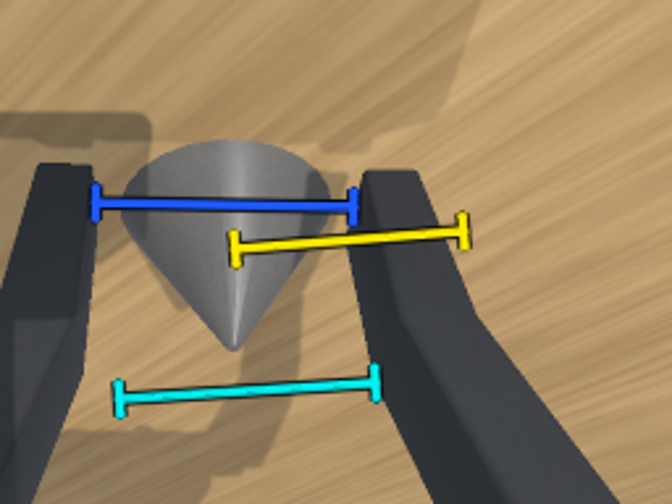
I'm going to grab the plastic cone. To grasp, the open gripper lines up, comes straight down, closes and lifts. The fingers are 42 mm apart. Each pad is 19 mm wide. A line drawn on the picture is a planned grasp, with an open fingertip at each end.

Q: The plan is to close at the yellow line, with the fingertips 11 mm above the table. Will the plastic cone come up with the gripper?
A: No
